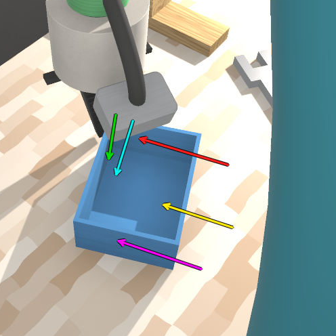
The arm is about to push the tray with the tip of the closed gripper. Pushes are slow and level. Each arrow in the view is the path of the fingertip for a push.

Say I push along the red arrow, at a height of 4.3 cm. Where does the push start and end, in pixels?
From (227, 164) to (140, 138)

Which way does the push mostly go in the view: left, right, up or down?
left

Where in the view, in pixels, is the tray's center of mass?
(139, 192)

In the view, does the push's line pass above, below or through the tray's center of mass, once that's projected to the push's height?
Above it

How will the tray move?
It slides, and turns counterclockwise by about 35° (seen from above).
